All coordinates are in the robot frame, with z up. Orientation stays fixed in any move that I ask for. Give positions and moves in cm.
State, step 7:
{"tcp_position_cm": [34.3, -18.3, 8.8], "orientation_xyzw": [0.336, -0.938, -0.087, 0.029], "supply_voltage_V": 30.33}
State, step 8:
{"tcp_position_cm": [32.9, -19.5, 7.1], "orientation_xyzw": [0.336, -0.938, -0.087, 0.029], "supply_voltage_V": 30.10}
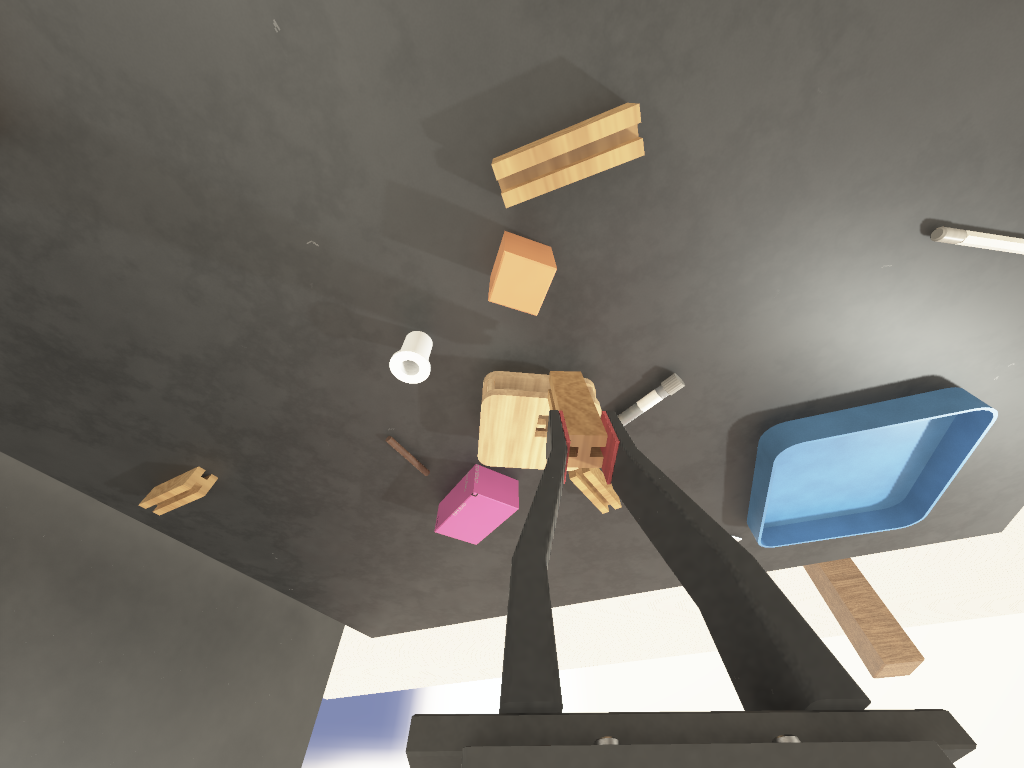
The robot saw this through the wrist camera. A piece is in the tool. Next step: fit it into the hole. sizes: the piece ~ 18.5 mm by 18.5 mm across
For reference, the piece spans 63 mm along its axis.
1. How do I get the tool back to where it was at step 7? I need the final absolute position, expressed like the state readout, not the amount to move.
[34.3, -18.3, 8.8]

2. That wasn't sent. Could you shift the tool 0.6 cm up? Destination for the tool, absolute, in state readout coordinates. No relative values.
[32.9, -19.5, 7.7]
